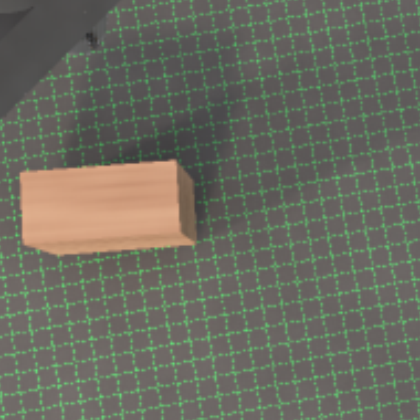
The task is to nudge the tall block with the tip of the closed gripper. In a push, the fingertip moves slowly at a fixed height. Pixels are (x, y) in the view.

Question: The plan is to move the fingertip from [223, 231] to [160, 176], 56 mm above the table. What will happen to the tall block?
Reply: It slides, and turns counterclockwise by about 20° (seen from above).
